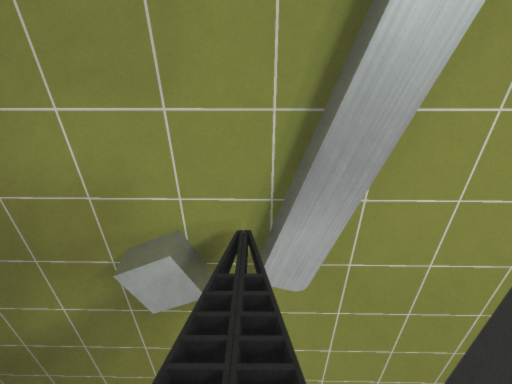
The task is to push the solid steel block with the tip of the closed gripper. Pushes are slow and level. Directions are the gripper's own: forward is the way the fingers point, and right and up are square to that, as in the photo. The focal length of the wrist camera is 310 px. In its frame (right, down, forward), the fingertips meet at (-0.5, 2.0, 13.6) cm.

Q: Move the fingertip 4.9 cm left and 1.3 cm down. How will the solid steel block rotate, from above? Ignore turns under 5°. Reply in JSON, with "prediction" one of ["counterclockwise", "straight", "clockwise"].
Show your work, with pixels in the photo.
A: The push goes from (244, 236) to (141, 258).
In the photo, it goes mostly left.
The center of mass is at (165, 272).
The push's line passes above the center of mass.
Pushing left, above the center of mass, turns it counterclockwise.
Answer: {"prediction": "counterclockwise"}
